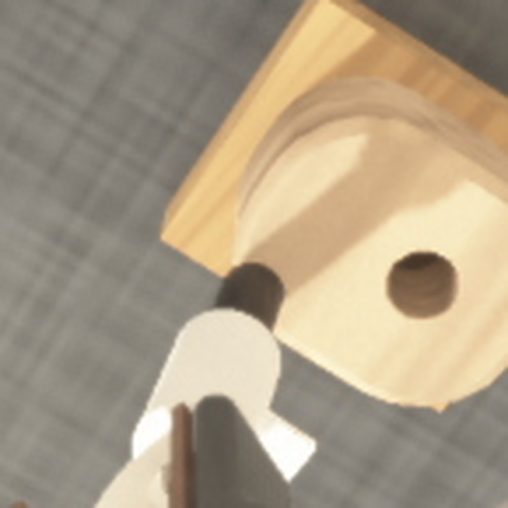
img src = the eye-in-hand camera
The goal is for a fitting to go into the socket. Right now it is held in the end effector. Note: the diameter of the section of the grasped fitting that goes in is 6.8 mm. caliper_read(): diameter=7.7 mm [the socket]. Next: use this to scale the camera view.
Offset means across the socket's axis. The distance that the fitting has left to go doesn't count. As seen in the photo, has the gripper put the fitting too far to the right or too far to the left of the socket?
It has put it too far to the left.
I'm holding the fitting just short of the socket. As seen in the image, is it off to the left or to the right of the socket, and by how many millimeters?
To the left, 17.8 mm
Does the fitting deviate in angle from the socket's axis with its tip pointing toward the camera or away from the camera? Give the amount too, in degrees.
Toward, 4 degrees
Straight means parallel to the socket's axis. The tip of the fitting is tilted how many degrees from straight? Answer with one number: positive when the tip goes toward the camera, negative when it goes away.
+4°
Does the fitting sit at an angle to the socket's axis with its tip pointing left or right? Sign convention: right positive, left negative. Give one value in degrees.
9
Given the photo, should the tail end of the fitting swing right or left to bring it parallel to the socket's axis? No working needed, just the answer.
Right
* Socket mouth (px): (423, 285)
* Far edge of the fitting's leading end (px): (257, 318)
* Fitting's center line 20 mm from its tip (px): (219, 378)
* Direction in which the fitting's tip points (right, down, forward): [0.22, -0.39, 0.89]
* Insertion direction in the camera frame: [0.08, -0.32, 0.95]
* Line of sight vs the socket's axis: 21 degrees
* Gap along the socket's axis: 1.1 mm
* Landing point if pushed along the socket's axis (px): (253, 286)
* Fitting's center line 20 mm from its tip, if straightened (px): (250, 363)
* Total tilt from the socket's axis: 10 degrees
